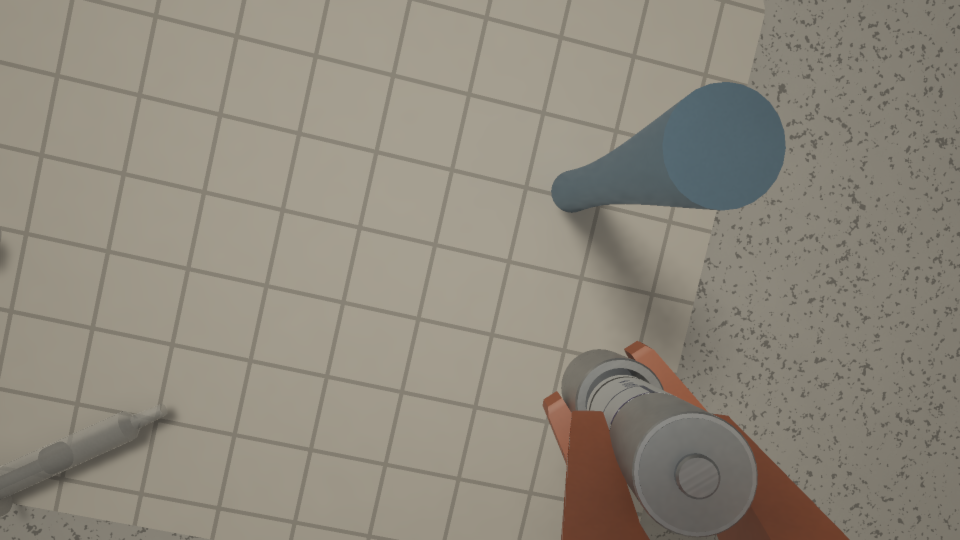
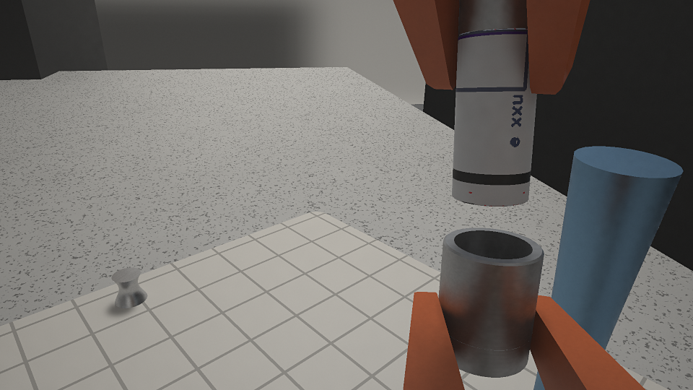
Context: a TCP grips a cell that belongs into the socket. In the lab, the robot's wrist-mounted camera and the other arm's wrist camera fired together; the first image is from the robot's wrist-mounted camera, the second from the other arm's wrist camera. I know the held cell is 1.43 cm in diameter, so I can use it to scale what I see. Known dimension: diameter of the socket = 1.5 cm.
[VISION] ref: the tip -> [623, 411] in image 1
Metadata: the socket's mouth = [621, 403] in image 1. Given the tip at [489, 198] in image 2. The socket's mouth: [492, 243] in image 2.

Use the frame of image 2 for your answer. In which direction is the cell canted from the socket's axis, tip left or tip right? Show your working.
Tip at [489, 198]
30 mm back along its center line: [498, 37]
If it were straight, that would be at [507, 36]
The difference has a component of 8.5 px left
At about 5.88 px/mm, that's 8.5 / 5.88 = 1.4 mm
Its tail end leans asin(1.4 / 30) = 3° that way, so its tip points right
So: Right

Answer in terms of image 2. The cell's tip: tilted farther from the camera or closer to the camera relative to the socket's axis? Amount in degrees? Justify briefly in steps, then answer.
If it were straight, the cell would be seen about 75° from end-on
It's seen about 77° from end-on
Its tail end leans 77 - 75 = 2° farther from the camera, so its tip points closer to the camera
So: Closer, 2°

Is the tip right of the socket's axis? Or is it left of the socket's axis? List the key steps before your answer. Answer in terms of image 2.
Tip at [489, 198], socket at [492, 243]
Gap along the axis ≈ 9.1 mm
Pushed straight in, it lands at [484, 241]
Its miss has a component of 8.2 px left
Scale that way ≈ 5.25 px/mm
Offset = 8.2 / 5.25 = 1.6 mm
So: Left

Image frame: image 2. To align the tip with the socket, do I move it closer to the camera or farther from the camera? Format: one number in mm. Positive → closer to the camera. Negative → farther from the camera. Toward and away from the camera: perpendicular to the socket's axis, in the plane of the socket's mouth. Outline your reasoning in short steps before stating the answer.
Image 2: tip at [489, 198], socket at [492, 243]
Image 1: tip at [623, 411], socket at [621, 403]
Let g be the gap along the axis, d the offset away from image 2's camera, and s the offset to the right in image 2
s ≈ -1.6 mm
In image 2 it looks 8.6 mm out along the axis: 0.93 g + 0.36 d = 8.6
In image 1 it looks 1.2 mm out along the axis: 0.27 g - 0.76 d + 0.6 s = 1.2
Solving: g = 9.1 mm, d = 0.4 mm
So: 0.4
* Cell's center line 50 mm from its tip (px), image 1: [695, 474]
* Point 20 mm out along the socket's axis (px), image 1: [646, 422]
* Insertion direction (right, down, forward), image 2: [-0.02, 0.96, 0.28]
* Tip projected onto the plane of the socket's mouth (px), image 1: [613, 403]

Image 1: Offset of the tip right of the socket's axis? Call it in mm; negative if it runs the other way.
-1.6

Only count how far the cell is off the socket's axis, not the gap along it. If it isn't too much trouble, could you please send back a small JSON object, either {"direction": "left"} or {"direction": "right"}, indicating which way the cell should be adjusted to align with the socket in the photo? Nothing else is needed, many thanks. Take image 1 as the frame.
{"direction": "right"}

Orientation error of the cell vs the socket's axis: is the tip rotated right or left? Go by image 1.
Right

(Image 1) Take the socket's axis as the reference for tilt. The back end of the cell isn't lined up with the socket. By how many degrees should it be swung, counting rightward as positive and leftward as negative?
+3°
